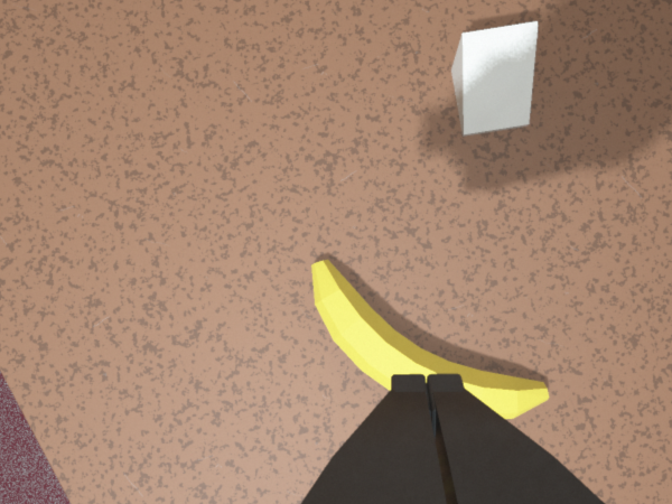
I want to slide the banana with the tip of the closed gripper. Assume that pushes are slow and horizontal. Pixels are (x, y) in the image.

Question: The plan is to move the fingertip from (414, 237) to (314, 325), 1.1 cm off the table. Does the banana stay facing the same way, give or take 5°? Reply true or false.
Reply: false
